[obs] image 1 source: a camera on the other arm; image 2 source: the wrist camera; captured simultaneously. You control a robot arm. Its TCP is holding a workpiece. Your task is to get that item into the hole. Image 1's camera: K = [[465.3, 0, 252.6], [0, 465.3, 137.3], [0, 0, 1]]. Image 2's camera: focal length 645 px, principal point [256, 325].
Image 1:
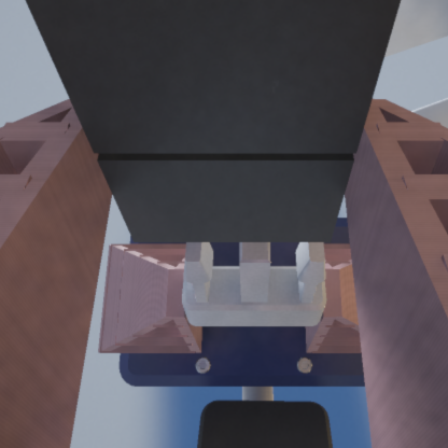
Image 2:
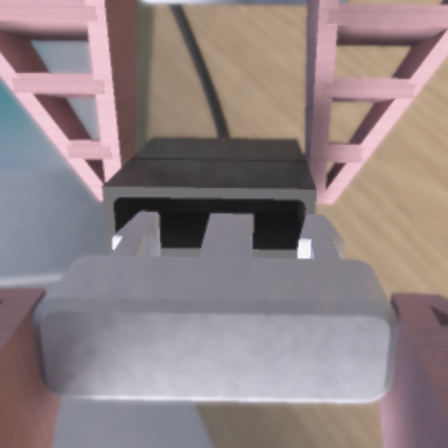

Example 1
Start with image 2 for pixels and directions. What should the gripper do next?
Move the workpiece 3.8 mm left and 1.5 mm away from the camera. Then guide it straight in.
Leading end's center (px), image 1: [254, 243]
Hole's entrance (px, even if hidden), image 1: [233, 212]
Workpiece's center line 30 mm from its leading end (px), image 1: [254, 295]
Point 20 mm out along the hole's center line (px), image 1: [236, 258]
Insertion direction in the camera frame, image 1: [0.00, -0.62, -0.78]
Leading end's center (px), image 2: [232, 239]
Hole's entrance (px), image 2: [209, 223]
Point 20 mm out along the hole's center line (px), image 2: [199, 263]
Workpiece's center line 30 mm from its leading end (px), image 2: [220, 323]
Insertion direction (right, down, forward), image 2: [0.00, -0.41, 0.91]
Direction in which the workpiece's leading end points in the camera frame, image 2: [0.01, -0.42, 0.91]
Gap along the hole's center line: 10.9 mm
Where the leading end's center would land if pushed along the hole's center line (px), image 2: [234, 219]
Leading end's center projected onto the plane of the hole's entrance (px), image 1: [255, 216]
